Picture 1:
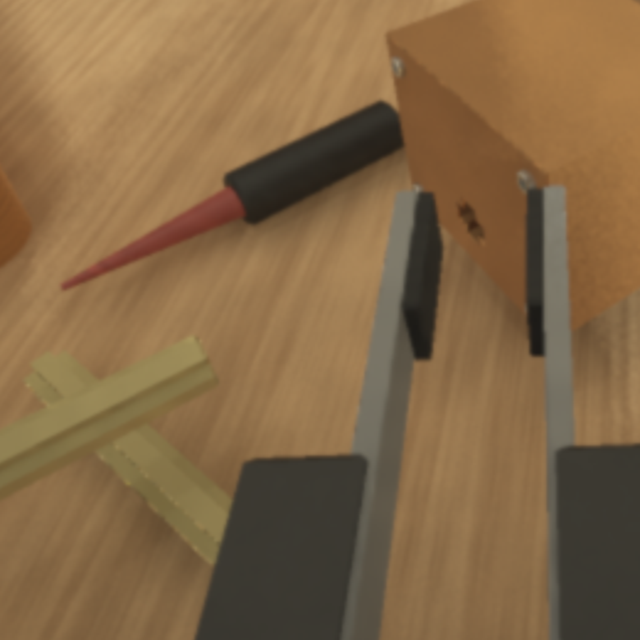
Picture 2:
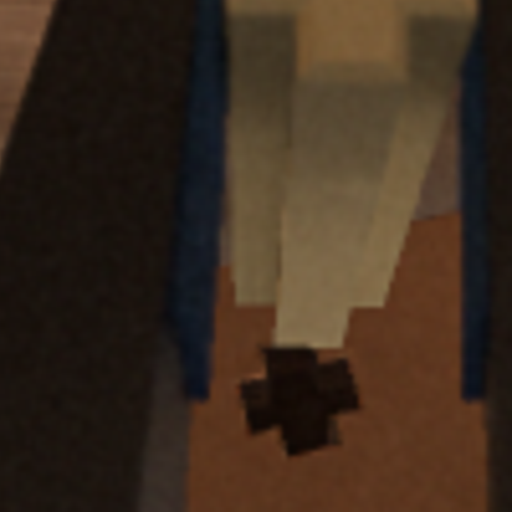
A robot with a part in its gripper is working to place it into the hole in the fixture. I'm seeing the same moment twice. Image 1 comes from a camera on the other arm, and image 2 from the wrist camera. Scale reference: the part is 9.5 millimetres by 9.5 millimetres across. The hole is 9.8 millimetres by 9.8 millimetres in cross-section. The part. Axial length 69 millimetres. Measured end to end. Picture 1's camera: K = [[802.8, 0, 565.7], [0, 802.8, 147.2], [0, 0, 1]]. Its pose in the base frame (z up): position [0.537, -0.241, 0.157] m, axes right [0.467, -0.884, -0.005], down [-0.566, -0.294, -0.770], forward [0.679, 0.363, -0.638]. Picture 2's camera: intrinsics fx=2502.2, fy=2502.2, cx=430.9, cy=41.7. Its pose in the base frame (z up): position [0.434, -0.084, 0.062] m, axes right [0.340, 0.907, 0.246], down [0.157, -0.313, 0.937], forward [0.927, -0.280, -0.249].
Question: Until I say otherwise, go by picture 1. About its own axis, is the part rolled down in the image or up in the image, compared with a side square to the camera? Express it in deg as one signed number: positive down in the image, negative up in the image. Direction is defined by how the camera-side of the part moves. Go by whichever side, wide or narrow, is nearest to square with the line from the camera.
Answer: -27.4
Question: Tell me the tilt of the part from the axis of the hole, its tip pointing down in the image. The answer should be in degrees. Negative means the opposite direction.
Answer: 0.7
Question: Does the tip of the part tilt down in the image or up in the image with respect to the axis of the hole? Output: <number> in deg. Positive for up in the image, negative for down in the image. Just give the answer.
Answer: -0.7
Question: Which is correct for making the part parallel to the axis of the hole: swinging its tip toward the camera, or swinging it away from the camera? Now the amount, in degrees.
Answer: 0.0°
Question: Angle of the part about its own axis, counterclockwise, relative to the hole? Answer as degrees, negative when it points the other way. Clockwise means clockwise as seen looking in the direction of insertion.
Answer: -14.4
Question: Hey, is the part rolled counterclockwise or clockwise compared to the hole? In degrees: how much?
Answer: 14.4° clockwise
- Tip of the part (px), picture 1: (208, 359)
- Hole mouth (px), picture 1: (470, 222)
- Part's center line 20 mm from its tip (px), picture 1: (91, 418)
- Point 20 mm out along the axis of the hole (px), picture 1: (387, 265)
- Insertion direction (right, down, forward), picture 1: [0.79, -0.40, 0.47]
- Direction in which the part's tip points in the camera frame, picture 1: [0.79, -0.39, 0.47]
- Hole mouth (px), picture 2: (299, 394)
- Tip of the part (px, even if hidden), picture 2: (309, 275)
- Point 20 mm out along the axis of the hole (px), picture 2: (302, 360)
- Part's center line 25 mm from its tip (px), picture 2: (320, 195)
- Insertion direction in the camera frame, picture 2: [-0.06, 0.27, 0.96]
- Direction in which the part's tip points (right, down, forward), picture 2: [-0.07, 0.27, 0.96]
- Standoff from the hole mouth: 56.7 mm
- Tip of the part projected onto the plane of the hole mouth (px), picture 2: (299, 394)
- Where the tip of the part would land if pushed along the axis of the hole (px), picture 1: (470, 222)
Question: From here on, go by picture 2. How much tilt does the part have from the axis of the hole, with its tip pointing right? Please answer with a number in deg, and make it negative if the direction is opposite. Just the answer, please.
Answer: -0.6
